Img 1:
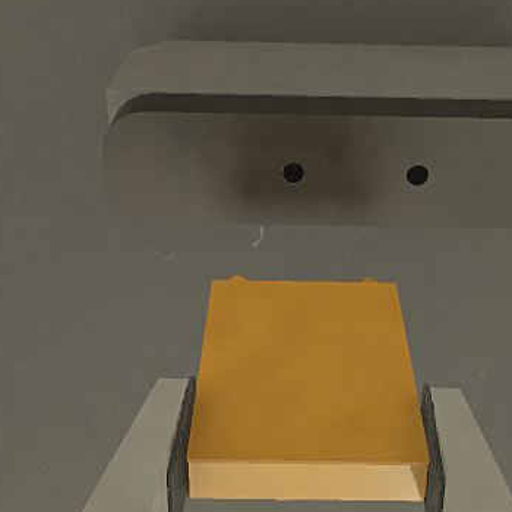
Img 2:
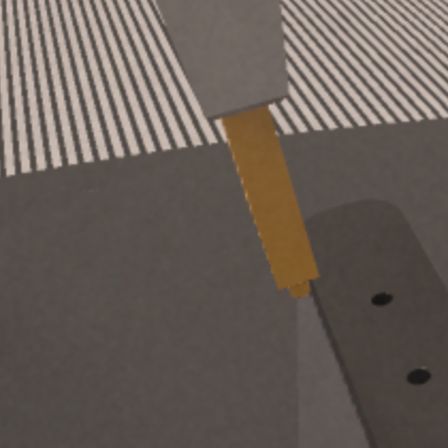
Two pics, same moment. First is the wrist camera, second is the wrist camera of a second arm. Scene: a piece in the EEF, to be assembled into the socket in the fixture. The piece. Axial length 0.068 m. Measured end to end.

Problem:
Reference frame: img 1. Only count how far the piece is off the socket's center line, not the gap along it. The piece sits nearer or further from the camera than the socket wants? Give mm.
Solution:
Further, 18 mm.
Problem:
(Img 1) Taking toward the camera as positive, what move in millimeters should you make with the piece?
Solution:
18 mm
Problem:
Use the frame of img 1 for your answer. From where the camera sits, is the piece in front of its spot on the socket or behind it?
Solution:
behind
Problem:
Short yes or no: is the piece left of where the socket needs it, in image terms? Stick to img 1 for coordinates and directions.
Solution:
Yes
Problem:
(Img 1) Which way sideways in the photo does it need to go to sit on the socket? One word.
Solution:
right
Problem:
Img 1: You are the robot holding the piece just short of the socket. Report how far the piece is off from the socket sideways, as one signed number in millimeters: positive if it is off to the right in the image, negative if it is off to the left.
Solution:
-15 mm
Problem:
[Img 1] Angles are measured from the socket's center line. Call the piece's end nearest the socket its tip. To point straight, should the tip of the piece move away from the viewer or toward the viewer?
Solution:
away
